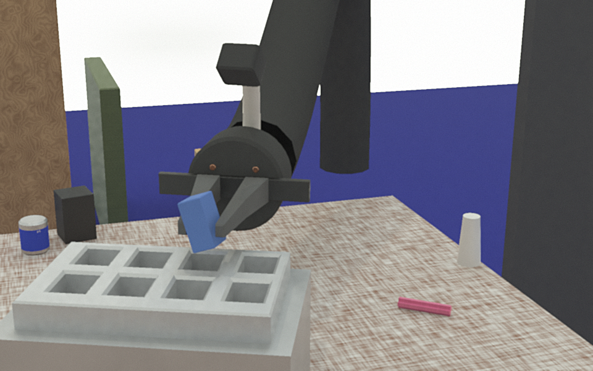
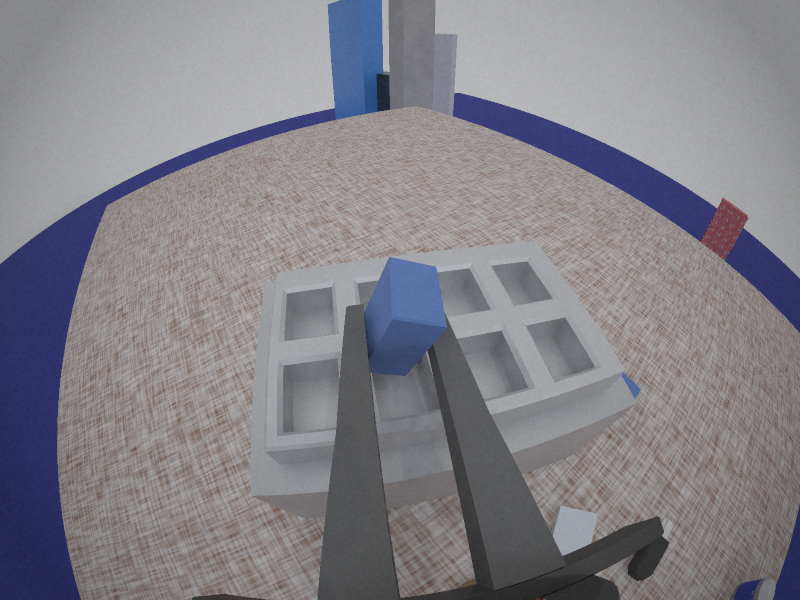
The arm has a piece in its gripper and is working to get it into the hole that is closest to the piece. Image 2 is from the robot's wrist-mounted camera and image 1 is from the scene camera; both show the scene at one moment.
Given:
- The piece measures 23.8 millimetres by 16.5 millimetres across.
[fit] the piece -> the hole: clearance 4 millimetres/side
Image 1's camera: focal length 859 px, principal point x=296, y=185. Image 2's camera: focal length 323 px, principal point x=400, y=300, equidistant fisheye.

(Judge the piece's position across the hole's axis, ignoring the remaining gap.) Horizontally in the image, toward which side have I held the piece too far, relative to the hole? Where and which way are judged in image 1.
The right.

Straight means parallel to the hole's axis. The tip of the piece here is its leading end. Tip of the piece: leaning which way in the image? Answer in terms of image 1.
Right

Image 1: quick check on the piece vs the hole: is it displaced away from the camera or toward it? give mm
toward the camera, 8.6 mm

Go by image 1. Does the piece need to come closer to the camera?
No.

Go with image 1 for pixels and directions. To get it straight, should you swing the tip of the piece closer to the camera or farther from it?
farther

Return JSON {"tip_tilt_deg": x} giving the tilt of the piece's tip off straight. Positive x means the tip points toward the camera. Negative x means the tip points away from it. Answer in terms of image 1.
{"tip_tilt_deg": 12.8}
